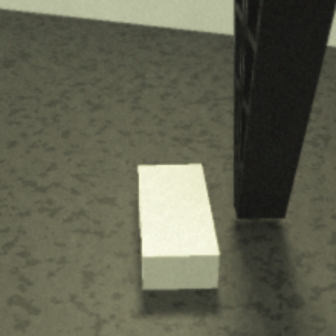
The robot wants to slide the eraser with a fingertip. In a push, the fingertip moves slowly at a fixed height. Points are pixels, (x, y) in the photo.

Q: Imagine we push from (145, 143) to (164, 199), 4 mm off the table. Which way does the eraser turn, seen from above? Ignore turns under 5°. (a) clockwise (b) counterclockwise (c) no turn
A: c
